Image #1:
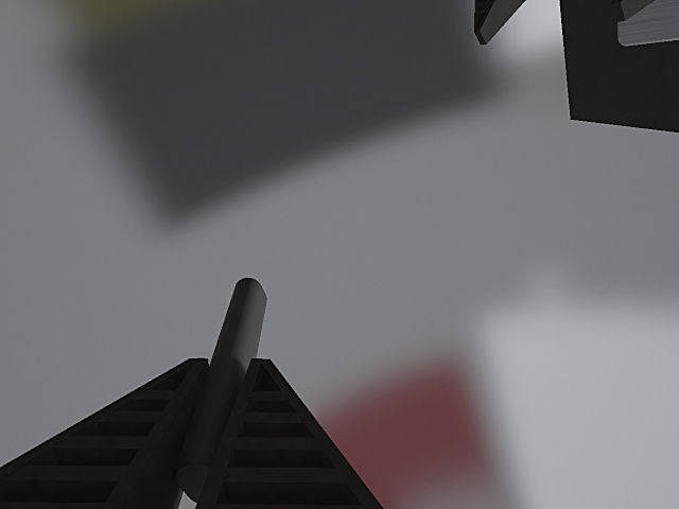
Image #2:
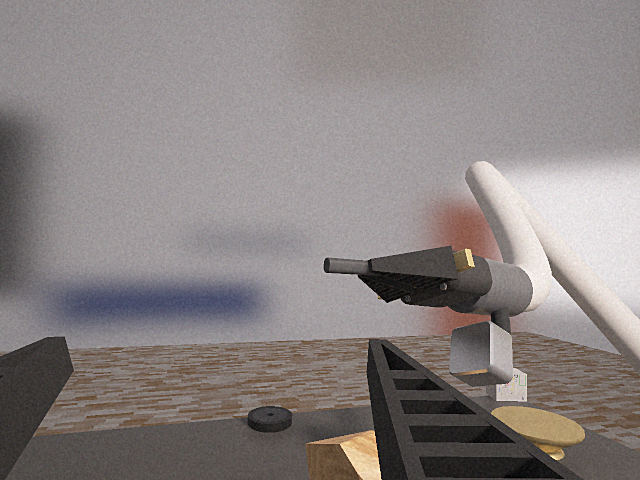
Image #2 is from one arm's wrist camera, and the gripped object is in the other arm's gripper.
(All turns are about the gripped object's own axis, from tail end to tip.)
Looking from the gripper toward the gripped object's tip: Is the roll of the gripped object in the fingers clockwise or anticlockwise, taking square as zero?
Anticlockwise

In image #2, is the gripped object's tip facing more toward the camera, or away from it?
Toward

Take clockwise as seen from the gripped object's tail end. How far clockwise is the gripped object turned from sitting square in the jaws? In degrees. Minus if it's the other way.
-20.6

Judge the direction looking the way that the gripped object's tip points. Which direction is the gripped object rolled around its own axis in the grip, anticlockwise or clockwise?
Anticlockwise
